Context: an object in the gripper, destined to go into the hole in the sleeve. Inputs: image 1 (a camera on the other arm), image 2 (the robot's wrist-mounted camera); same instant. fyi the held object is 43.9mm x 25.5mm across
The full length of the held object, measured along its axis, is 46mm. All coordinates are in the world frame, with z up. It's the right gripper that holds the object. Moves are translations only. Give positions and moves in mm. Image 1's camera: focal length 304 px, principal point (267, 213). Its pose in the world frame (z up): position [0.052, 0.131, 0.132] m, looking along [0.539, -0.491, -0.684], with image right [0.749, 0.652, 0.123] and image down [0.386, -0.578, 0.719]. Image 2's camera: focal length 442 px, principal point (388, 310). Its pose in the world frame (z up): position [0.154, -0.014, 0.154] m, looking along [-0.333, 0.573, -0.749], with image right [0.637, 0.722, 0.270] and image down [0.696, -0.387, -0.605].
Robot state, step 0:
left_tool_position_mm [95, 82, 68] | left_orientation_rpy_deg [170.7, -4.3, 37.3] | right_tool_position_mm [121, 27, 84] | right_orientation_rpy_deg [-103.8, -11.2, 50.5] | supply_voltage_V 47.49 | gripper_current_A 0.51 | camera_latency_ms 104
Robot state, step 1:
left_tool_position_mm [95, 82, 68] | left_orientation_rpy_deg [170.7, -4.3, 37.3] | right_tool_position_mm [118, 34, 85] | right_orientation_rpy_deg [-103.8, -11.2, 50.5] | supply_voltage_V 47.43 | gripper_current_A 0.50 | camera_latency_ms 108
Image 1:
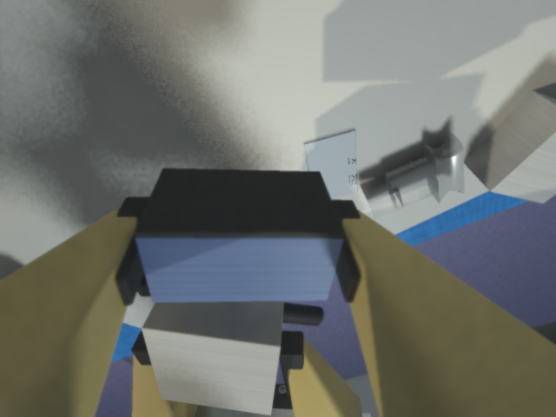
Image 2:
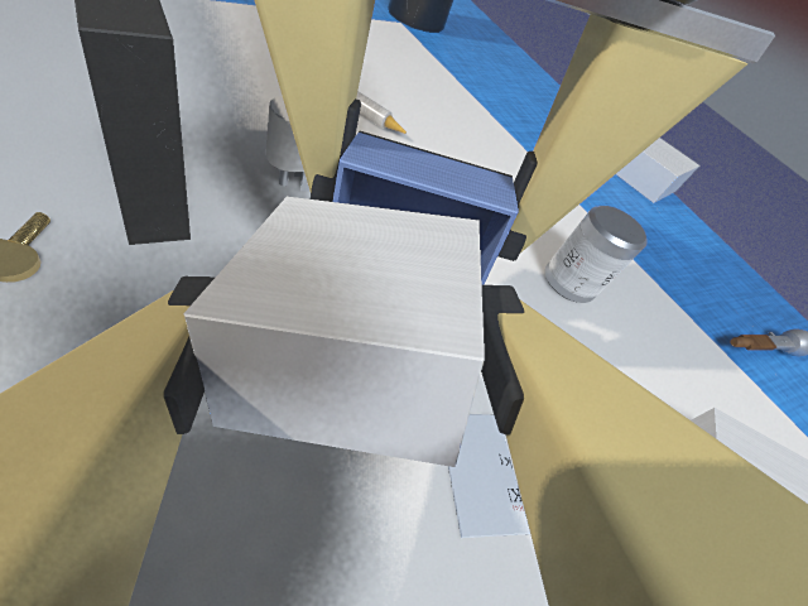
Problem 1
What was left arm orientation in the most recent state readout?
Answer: [170.7, -4.3, 37.3]
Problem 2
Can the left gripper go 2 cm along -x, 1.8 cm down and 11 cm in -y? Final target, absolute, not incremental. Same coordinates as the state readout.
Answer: [75, -28, 50]
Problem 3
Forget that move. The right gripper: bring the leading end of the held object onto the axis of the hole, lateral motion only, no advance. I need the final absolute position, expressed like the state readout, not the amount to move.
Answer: [124, 38, 84]
